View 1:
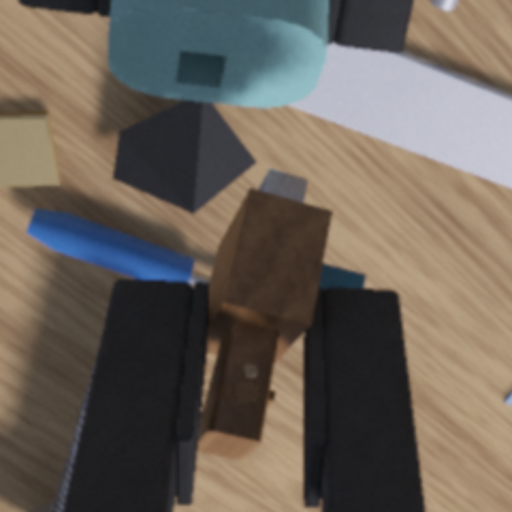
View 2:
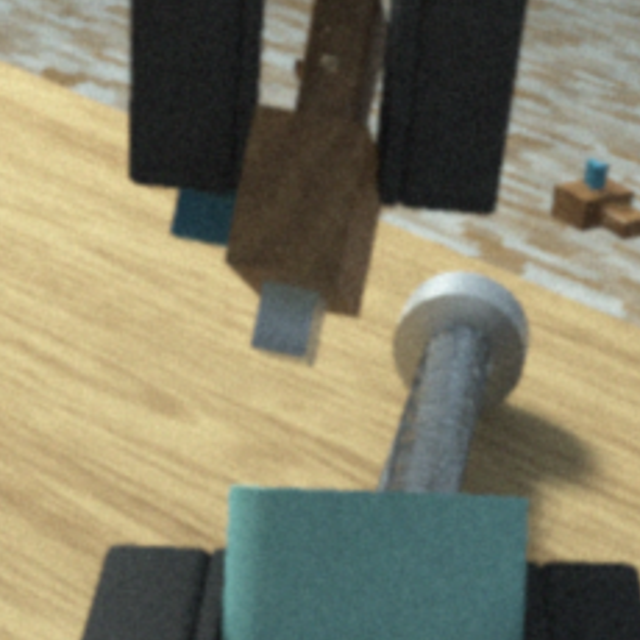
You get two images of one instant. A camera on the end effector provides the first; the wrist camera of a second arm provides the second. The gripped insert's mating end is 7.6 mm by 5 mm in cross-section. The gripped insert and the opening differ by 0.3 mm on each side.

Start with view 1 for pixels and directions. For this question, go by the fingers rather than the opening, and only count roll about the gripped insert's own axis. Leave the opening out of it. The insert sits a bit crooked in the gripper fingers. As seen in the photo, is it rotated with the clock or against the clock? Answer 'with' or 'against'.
with
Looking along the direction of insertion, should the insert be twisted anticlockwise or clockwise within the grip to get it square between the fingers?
anticlockwise
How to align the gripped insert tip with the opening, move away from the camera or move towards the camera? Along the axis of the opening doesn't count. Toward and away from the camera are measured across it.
Towards
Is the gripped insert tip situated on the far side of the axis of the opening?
Yes
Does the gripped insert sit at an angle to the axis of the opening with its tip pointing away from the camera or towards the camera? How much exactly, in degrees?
Away, 1°
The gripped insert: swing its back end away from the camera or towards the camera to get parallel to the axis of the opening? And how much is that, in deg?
Away, 1°
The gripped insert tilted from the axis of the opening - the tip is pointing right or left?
Right
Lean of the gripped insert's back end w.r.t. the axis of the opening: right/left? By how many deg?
Left, 9°
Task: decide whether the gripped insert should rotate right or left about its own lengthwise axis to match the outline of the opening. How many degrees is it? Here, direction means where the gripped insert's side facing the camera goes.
Left, 5°
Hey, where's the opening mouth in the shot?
(200, 69)
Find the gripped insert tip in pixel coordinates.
(281, 184)
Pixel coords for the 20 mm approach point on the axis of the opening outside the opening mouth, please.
(190, 220)
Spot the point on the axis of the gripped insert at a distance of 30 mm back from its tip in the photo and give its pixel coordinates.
(231, 417)
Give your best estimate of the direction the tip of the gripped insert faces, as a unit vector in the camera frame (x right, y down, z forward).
[0.16, -0.90, 0.40]
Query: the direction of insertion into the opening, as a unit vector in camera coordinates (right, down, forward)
[0.00, -0.93, 0.36]
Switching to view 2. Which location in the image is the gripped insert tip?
(283, 357)
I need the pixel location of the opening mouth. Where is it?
(398, 494)
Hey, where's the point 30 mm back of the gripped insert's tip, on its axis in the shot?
(346, 44)
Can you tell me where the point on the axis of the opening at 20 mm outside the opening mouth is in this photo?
(407, 275)
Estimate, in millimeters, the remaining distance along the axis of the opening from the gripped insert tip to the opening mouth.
12.4 mm
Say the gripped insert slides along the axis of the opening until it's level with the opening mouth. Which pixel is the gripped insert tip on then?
(277, 490)
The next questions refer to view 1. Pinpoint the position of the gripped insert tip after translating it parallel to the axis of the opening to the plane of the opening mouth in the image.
(285, 96)
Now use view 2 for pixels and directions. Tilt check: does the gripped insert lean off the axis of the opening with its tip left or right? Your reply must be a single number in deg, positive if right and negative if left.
-9
